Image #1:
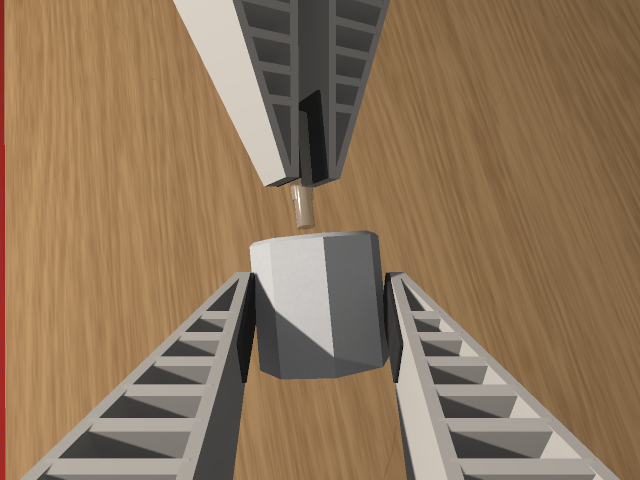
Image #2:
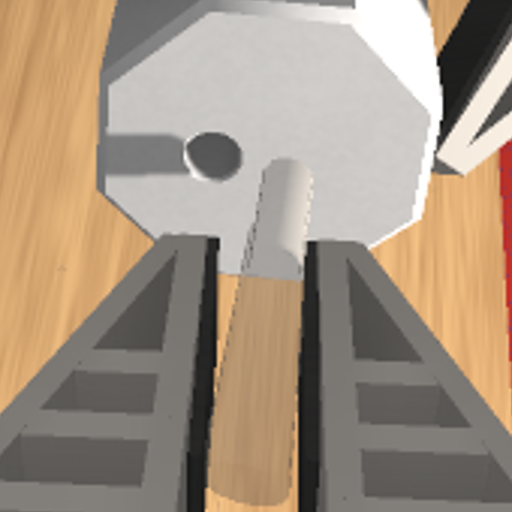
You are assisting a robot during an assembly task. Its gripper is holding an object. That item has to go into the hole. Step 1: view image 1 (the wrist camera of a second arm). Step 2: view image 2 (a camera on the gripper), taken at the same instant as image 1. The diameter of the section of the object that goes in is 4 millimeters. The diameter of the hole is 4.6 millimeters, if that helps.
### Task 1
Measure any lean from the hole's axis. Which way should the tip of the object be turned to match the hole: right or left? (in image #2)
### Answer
Left
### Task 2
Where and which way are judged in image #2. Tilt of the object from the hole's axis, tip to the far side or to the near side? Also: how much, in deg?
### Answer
Near side, 10 degrees
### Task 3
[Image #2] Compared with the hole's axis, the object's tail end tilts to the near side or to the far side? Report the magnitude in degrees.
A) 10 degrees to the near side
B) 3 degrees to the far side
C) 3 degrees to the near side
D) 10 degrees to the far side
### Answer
D
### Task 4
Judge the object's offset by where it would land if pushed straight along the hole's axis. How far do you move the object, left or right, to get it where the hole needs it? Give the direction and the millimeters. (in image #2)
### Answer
6.2 mm left
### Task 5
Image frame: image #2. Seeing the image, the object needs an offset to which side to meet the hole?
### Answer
The left
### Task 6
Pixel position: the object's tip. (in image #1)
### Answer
[306, 227]
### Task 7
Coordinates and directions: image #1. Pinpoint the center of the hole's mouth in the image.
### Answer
[329, 236]
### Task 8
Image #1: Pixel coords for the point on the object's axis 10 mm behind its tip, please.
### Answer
[301, 185]
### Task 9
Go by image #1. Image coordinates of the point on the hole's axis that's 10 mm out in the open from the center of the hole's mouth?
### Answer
[325, 194]
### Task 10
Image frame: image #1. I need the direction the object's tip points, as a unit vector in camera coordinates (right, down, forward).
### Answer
[0.11, 0.96, -0.24]
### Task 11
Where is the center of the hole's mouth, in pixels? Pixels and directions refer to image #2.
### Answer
[211, 157]
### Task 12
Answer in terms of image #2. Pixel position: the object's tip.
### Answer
[288, 175]
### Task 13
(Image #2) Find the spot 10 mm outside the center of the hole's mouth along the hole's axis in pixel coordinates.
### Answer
[204, 234]
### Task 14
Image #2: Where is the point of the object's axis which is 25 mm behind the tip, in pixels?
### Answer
[250, 443]
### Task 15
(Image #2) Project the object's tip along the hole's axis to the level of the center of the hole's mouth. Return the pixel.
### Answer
[288, 157]
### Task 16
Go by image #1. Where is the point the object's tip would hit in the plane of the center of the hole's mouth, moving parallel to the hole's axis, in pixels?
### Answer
[307, 237]
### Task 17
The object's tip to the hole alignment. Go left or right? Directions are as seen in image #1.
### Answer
Right
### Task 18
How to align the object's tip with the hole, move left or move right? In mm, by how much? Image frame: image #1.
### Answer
Right, 5.1 mm
